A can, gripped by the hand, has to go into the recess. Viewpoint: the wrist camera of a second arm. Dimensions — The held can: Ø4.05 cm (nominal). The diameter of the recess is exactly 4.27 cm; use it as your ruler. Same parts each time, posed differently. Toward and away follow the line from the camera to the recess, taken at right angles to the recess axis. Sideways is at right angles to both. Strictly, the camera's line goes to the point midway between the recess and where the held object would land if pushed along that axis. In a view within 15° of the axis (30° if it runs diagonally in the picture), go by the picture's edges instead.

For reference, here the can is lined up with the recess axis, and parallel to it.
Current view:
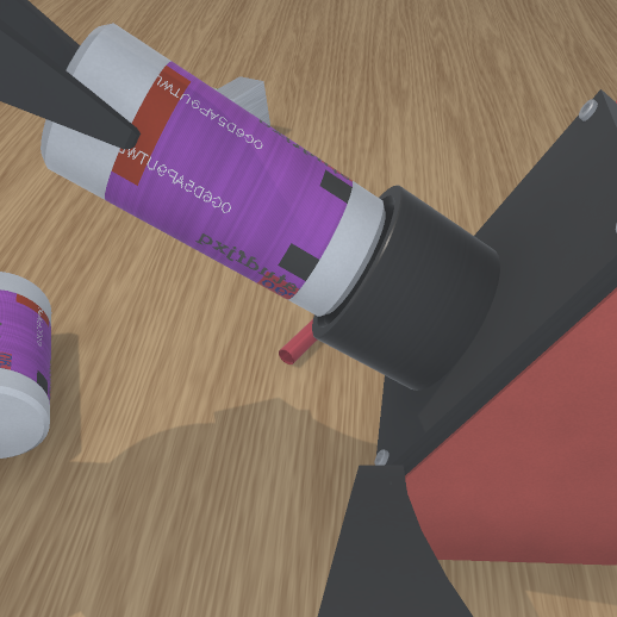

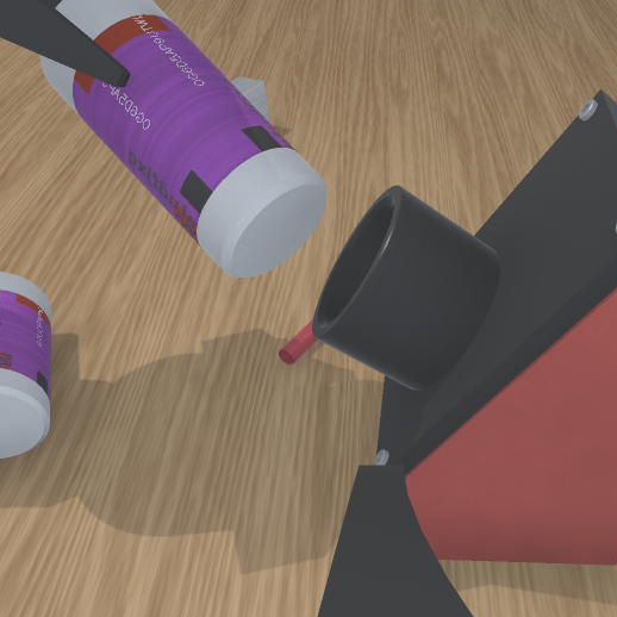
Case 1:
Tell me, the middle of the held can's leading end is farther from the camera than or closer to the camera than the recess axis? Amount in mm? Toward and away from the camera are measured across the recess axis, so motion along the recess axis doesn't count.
Farther, 2 mm
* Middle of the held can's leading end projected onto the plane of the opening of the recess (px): (346, 272)
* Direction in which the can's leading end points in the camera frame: [0.68, 0.73, -0.07]
